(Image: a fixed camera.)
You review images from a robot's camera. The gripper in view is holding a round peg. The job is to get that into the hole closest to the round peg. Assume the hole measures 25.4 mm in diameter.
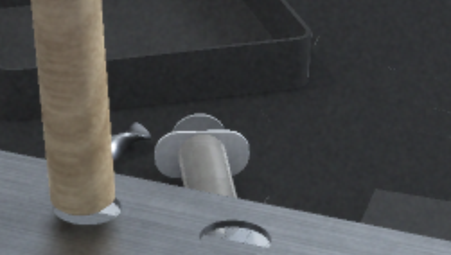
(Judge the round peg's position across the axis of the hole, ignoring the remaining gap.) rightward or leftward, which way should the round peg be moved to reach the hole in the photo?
rightward
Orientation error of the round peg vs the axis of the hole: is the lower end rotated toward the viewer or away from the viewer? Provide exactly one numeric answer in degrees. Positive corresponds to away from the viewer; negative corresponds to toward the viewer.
4.5
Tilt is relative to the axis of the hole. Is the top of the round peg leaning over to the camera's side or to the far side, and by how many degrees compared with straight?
To the camera's side, 4.5 degrees.
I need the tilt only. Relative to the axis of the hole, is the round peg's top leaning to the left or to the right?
Left
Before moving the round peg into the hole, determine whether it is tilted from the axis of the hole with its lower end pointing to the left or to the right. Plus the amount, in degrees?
3.9° right
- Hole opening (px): [87, 207]
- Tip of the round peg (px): [82, 200]
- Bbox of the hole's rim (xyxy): [52, 189, 121, 224]
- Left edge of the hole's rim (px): [52, 206]
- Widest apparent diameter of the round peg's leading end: 54 px
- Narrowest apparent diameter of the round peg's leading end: 31 px
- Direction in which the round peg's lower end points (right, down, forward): [0.11, 0.84, 0.53]
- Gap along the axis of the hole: 3.9 mm
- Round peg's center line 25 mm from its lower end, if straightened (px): [82, 140]
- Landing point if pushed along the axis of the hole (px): [82, 209]
